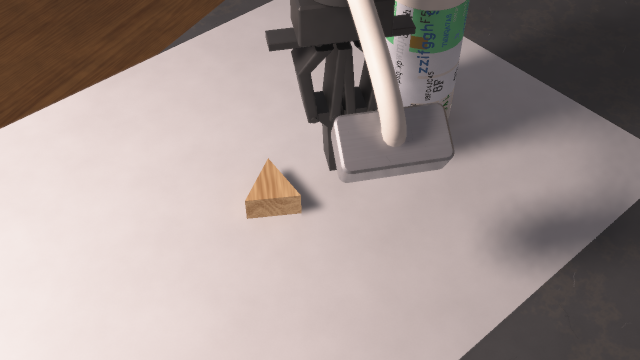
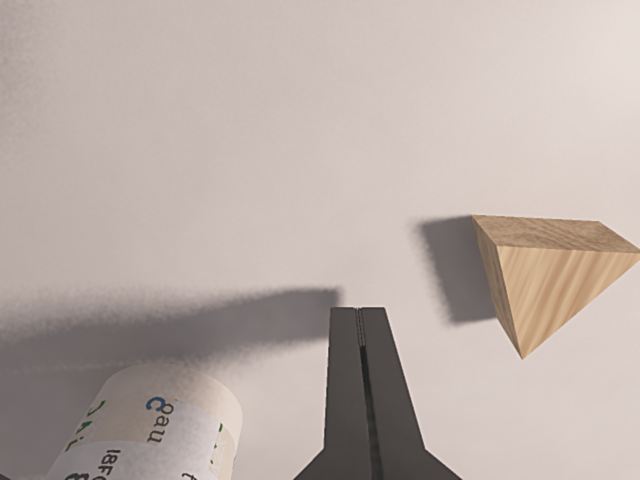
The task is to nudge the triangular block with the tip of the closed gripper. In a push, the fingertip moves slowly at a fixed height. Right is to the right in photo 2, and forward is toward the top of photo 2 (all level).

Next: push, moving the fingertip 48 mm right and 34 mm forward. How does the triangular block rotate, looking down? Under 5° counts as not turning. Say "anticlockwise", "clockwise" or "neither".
clockwise

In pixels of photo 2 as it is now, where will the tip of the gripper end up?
(529, 246)

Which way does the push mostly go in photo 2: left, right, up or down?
right

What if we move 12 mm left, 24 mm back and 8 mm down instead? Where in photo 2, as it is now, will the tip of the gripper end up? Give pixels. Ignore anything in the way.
(320, 364)

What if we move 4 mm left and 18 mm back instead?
(344, 372)
